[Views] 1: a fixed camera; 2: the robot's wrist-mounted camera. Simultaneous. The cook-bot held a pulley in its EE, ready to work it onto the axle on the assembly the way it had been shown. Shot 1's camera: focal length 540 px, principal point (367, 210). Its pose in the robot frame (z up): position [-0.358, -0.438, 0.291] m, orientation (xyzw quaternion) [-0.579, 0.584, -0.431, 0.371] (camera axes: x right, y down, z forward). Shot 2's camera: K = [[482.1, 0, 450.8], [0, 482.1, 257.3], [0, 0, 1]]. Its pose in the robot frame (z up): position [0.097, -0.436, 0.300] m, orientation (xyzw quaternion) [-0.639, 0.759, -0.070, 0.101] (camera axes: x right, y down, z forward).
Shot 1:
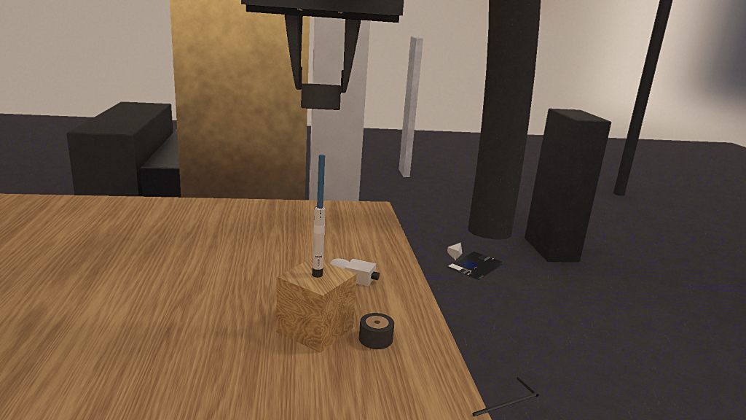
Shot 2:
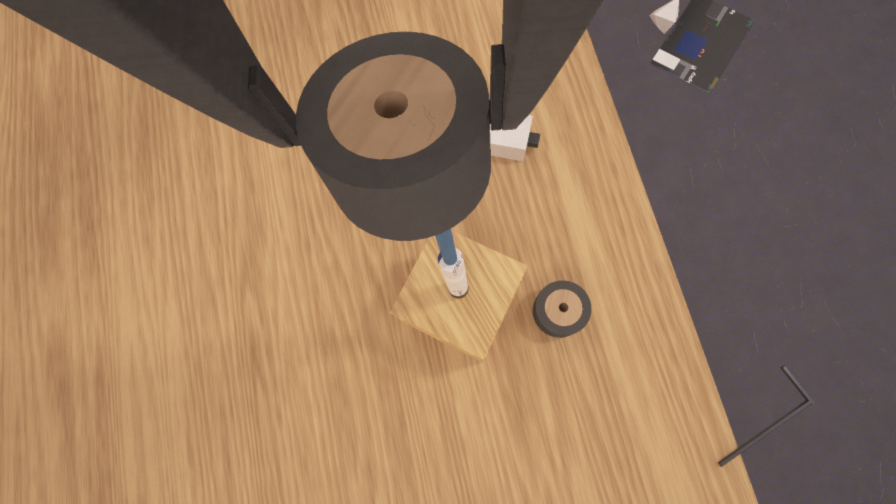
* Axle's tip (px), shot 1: (321, 155)
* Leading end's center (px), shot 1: (320, 108)
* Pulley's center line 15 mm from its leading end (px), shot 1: (321, 92)
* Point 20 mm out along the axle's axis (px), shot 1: (322, 134)
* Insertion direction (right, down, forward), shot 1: [-0.07, 0.93, 0.35]
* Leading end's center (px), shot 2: (411, 169)
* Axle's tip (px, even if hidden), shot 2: (439, 219)
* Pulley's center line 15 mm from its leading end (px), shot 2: (398, 128)
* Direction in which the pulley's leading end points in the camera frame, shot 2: [0.09, 0.39, 0.92]
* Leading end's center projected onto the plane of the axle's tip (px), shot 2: (431, 227)
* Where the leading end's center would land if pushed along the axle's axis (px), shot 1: (318, 155)
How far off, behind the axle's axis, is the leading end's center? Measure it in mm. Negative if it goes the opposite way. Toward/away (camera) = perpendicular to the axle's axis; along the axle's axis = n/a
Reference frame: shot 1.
-2
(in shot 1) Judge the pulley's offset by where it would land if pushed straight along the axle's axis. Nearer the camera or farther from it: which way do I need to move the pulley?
Farther from it.
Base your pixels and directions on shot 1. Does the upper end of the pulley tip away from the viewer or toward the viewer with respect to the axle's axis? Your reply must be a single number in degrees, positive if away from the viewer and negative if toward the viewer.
9
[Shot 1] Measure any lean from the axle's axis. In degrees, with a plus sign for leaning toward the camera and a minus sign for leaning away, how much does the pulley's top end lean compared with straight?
-9°
